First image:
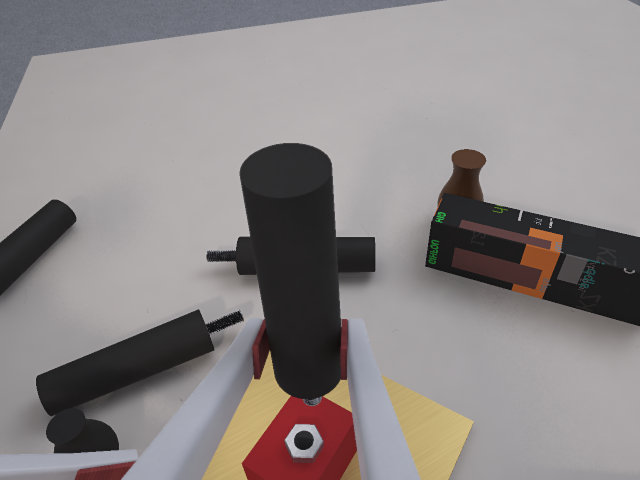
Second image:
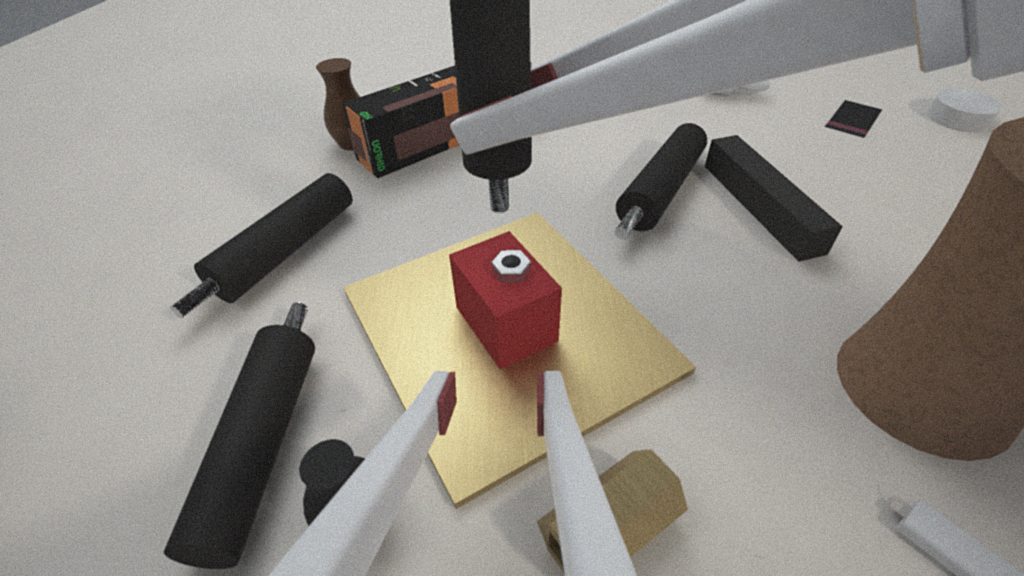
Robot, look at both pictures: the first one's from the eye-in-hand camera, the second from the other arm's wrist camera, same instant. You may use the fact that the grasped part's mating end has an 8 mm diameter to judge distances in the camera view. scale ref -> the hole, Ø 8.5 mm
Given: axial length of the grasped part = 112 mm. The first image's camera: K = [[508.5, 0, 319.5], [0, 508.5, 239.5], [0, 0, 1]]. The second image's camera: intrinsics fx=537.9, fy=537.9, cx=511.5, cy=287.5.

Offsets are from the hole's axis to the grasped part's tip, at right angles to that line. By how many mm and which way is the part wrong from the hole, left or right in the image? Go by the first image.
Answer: 5.7 mm right
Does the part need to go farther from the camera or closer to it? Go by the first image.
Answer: Closer to the camera, by 6.3 mm.
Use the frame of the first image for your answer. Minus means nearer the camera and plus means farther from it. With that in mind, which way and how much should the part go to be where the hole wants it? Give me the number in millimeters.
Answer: -6.3 mm
